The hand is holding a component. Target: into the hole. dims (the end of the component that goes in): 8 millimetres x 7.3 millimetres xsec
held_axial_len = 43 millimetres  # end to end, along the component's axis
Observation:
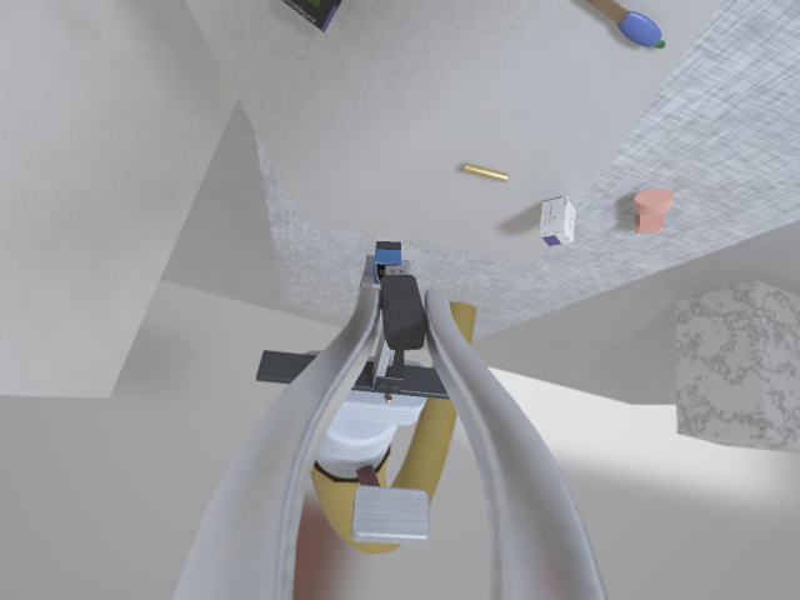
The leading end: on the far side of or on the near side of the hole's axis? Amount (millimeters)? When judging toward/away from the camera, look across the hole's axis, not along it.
near side, 1 mm
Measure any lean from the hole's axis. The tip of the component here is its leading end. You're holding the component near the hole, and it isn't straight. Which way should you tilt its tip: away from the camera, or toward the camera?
away
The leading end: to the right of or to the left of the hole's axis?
right
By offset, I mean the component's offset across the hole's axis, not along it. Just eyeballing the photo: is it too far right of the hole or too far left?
It's too far right.
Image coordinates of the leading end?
[395, 273]
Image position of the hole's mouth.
[387, 273]
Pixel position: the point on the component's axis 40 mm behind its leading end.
[405, 331]
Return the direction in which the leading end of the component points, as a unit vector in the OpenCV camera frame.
[-0.08, -0.54, 0.84]
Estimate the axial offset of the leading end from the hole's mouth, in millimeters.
3 mm
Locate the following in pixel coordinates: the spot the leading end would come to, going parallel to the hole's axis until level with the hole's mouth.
[395, 270]
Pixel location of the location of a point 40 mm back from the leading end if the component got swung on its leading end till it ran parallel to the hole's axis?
[394, 325]
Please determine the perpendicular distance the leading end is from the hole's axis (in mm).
4 mm
